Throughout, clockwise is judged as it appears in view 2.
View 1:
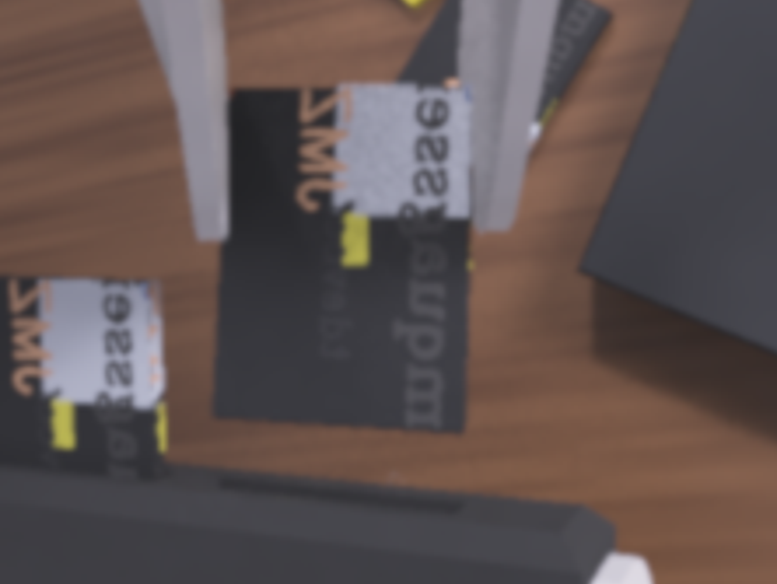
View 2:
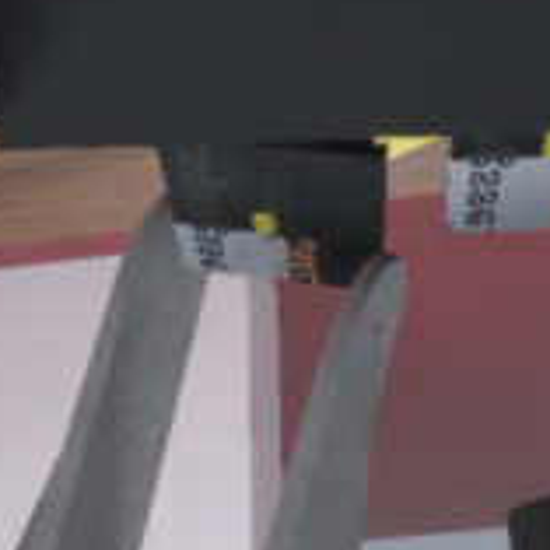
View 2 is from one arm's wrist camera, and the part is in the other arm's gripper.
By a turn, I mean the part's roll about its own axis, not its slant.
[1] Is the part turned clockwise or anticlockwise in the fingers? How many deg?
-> 16 degrees anticlockwise
